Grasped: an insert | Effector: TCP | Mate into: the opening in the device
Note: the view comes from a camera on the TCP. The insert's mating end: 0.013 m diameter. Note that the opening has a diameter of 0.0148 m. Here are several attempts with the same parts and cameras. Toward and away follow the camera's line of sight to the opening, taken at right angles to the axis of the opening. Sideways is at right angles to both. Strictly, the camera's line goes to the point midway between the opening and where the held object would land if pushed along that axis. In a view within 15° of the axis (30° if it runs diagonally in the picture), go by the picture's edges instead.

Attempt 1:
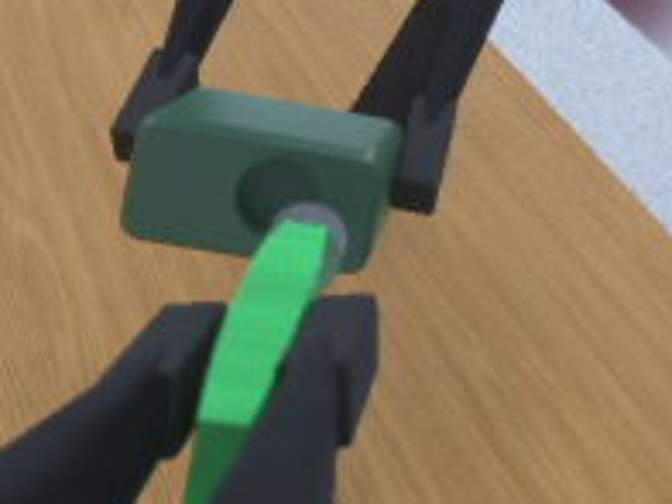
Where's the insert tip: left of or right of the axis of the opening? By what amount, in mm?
7.6 mm right
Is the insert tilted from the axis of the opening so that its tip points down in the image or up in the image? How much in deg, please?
5 degrees up

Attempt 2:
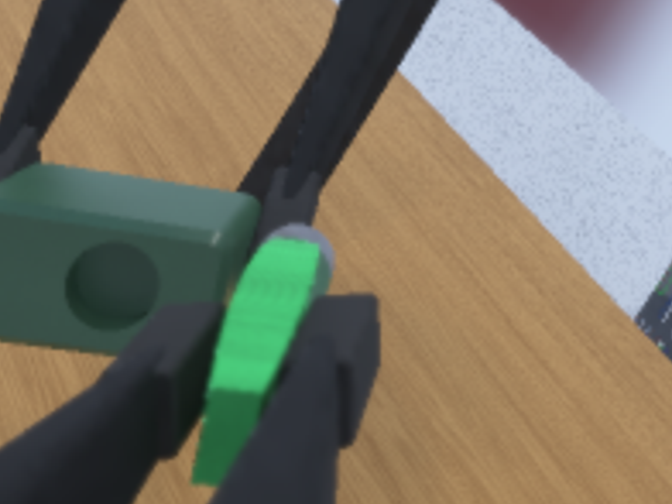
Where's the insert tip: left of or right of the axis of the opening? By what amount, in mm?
29.5 mm right
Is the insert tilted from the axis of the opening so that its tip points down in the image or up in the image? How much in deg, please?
0 degrees

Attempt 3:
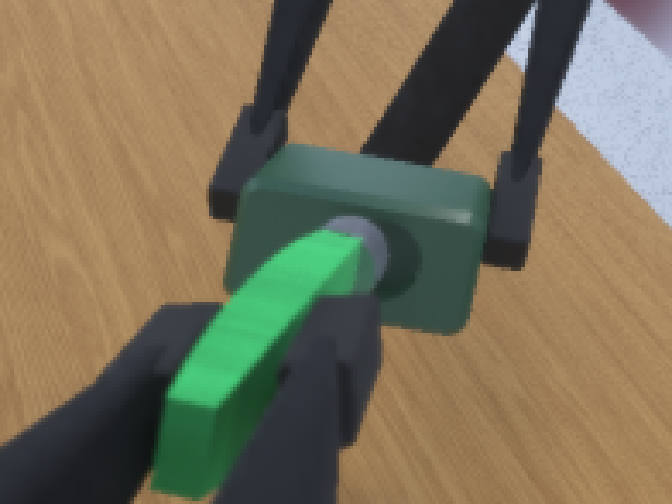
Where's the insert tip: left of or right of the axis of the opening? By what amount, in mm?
5.0 mm left
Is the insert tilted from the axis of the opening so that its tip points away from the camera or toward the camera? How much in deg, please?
3 degrees toward
